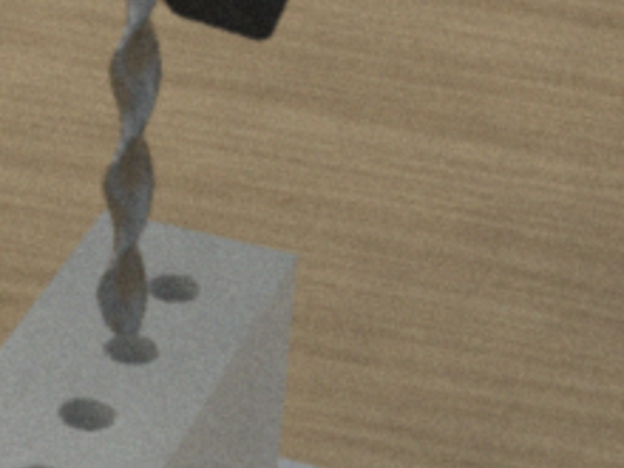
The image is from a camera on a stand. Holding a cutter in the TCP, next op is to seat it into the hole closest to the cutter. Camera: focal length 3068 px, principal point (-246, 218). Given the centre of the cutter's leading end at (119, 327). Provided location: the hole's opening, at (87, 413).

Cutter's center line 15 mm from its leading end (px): (130, 152)
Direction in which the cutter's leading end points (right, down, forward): [0.01, 0.85, 0.52]
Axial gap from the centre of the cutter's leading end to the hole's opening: 6.6 mm
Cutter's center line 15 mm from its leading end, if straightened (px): (130, 152)
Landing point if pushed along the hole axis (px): (115, 399)
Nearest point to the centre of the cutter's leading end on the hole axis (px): (91, 340)

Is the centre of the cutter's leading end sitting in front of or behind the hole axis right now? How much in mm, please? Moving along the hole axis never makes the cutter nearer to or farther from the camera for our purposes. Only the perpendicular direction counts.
2.0 mm behind
